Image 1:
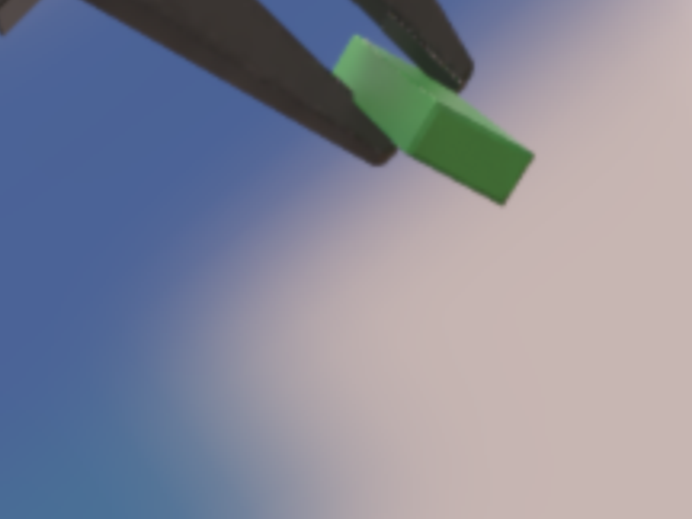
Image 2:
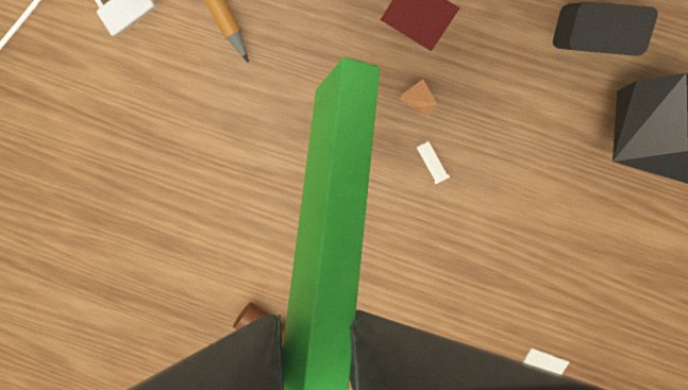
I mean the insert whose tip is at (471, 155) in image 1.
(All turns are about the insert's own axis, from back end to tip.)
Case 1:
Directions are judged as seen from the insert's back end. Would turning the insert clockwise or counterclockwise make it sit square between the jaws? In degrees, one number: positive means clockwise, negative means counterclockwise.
-18.5
